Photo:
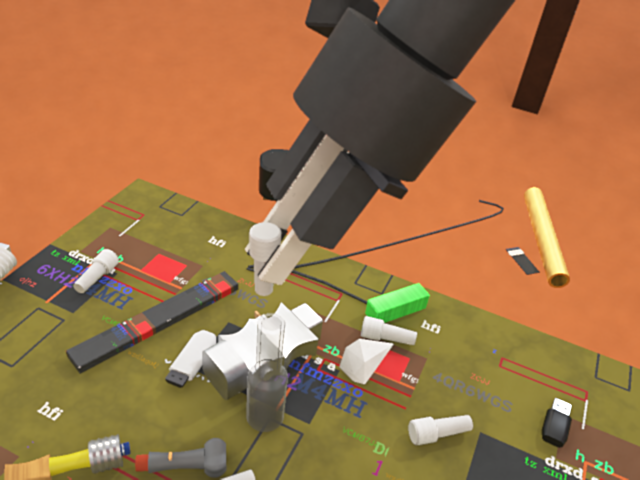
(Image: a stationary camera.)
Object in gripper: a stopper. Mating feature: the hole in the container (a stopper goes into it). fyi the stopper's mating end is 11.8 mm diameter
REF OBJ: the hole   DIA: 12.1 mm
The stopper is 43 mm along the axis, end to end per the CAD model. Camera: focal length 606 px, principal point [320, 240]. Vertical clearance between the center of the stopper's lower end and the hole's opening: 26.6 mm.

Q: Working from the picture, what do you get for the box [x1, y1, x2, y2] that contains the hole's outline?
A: [261, 315, 281, 330]
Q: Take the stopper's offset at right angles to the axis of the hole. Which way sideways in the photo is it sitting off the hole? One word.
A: left
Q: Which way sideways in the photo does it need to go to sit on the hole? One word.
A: right
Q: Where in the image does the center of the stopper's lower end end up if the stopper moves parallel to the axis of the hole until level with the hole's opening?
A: [262, 321]
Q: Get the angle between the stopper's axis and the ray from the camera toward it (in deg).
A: 46
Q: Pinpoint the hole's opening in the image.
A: [271, 323]
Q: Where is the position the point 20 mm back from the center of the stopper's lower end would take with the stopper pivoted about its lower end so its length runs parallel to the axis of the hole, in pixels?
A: [265, 263]
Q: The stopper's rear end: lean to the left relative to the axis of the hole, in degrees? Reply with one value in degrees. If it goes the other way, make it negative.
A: +1
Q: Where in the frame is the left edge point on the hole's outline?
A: [261, 322]
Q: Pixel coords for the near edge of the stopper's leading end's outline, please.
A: [263, 295]
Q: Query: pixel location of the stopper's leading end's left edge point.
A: [255, 289]
